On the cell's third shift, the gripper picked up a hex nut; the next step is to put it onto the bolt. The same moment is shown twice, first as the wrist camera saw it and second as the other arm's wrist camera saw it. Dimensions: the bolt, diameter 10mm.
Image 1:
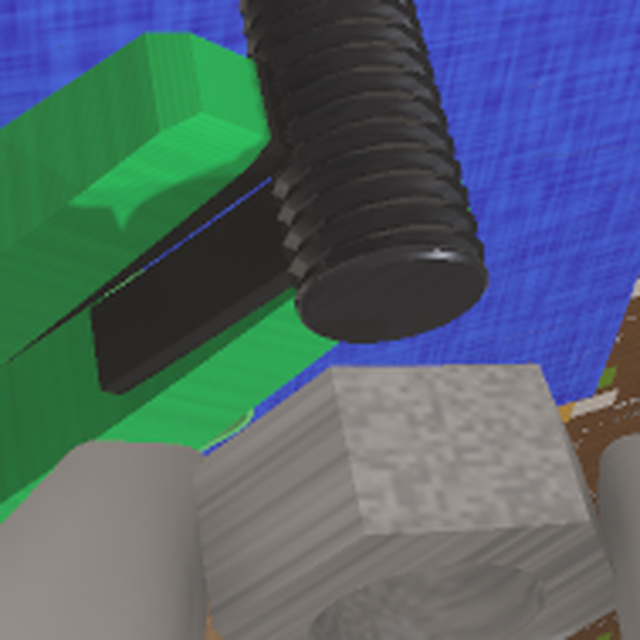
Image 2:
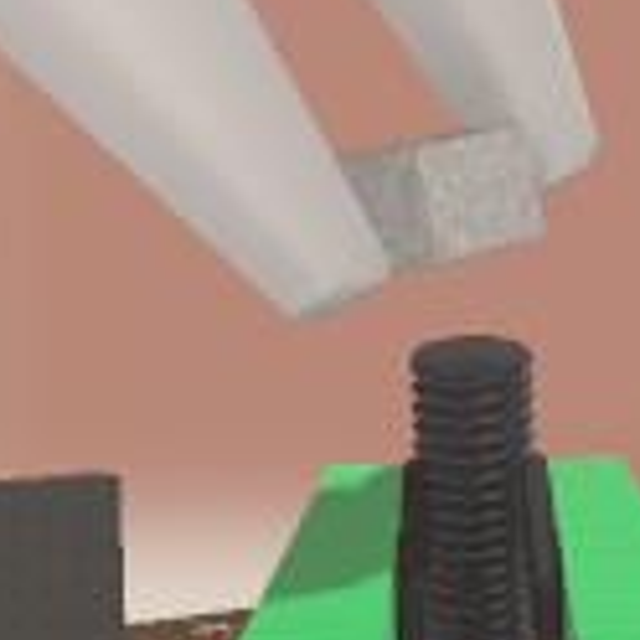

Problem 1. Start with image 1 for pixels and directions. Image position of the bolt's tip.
[396, 303]
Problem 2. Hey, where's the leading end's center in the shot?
[391, 461]
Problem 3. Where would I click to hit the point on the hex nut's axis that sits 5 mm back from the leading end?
[412, 552]
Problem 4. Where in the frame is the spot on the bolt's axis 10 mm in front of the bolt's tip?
[442, 487]
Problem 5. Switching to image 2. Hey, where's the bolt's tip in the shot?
[471, 352]
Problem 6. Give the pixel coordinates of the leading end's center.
[442, 250]
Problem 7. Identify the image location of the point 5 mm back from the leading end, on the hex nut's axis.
[429, 187]
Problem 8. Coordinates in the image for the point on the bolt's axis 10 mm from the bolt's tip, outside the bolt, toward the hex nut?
[466, 228]
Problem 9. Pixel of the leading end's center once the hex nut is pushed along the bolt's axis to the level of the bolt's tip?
[445, 356]
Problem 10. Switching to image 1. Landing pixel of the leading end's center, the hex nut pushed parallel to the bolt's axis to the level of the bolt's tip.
[354, 304]
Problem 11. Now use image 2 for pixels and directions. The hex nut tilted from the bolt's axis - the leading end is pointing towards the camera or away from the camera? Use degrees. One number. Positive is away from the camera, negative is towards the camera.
-7
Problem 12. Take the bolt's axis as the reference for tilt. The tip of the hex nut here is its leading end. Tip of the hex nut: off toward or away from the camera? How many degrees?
Toward, 7°
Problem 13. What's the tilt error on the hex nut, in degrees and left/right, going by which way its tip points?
9° right
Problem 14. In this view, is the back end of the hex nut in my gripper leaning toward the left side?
Yes
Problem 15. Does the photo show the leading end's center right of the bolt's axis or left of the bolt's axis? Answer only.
Left
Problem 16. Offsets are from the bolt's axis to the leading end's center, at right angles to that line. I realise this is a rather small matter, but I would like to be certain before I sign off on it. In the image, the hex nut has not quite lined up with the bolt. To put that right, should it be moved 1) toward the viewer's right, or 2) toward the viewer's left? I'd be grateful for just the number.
1
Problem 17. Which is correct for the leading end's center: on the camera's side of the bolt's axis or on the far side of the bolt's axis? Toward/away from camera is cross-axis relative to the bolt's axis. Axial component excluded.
Camera's side
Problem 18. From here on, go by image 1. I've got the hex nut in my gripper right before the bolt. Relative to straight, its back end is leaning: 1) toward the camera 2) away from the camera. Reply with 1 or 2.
1
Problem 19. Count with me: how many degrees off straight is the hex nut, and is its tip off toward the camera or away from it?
12 degrees, away from the camera.
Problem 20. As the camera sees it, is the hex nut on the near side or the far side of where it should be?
the near side
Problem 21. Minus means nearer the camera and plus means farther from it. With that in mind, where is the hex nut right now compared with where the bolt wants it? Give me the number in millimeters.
-0.9 mm
